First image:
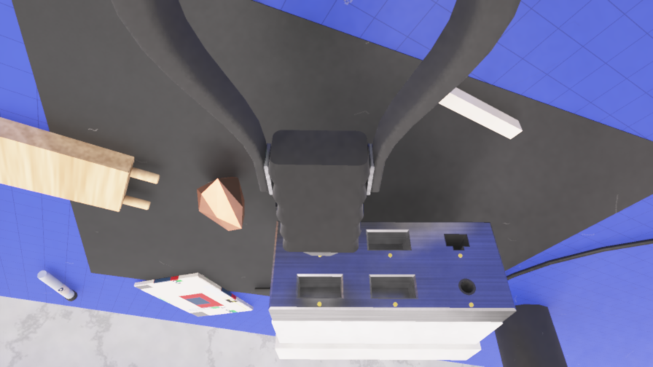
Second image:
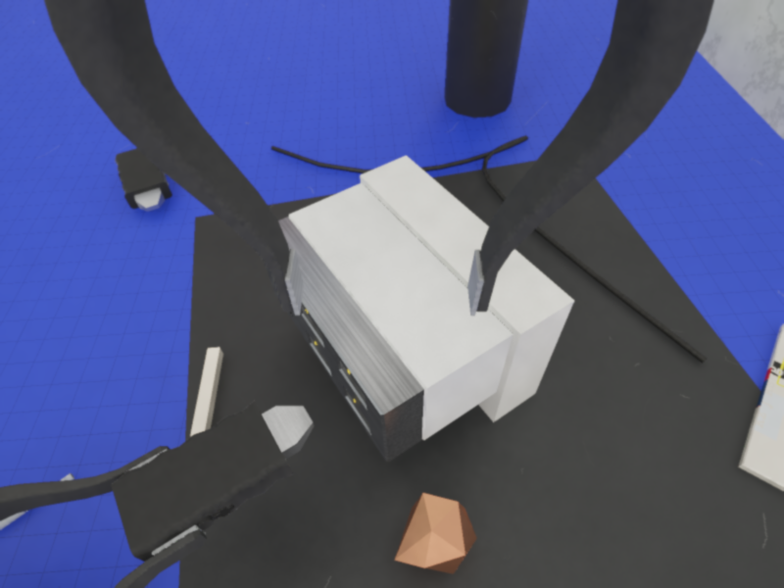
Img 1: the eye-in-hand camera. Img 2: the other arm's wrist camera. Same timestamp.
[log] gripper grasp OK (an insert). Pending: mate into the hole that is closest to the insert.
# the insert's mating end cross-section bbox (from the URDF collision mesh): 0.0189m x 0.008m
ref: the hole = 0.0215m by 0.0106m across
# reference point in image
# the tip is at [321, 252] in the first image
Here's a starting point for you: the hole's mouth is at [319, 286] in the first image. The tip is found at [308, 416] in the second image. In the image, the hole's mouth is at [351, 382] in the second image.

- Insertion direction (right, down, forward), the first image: [0.00, 0.60, 0.80]

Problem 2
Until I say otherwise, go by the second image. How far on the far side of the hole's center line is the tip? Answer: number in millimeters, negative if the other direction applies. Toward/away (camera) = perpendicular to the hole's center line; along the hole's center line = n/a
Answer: 7.7

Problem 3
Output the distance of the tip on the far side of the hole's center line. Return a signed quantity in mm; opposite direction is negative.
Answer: 7.7
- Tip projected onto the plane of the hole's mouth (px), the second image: [352, 390]
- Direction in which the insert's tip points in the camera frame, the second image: [0.83, -0.45, 0.33]
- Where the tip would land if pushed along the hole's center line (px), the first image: [321, 270]
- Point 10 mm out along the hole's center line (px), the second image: [330, 394]
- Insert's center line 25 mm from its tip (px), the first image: [320, 225]
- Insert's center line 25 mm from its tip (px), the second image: [252, 449]

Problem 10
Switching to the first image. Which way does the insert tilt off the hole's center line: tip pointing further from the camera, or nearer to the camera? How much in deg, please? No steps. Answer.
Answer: 0 degrees

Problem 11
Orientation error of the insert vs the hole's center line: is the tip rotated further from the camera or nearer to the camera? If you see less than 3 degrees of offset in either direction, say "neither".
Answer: neither

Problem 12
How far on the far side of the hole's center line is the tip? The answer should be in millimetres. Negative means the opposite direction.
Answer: 8.3

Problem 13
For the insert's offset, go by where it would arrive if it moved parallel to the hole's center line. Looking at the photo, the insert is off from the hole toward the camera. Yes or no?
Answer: No
